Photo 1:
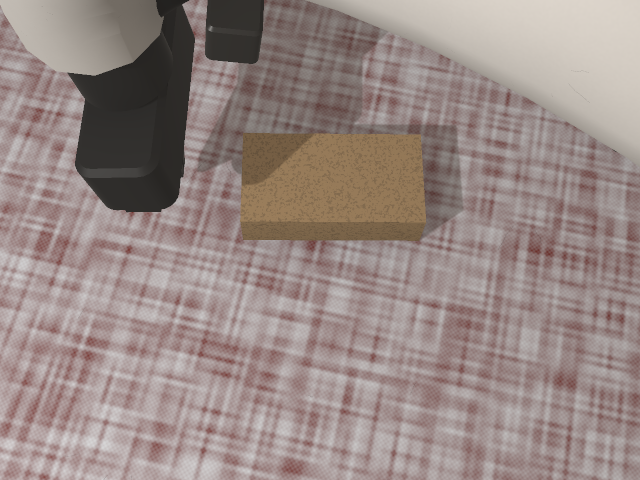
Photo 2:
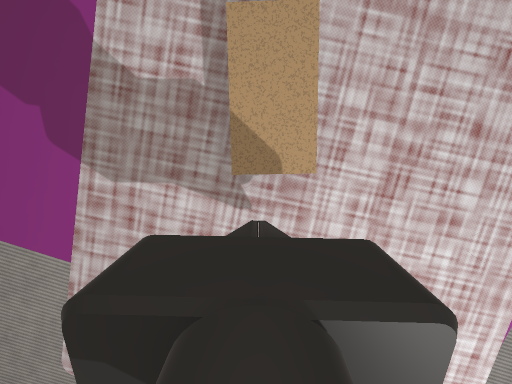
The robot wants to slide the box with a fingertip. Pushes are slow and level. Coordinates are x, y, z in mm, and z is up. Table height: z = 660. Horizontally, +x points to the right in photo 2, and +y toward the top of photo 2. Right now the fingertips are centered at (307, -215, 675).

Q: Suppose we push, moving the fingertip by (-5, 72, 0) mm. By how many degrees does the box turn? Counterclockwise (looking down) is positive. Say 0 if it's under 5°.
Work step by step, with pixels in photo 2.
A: The push goes from (258, 222) to (251, 131).
In photo 2, it goes mostly up.
The center of mass is at (272, 99).
The push's line passes left of the center of mass.
Pushing up, left of the center of mass, turns it clockwise.
Answer: -7
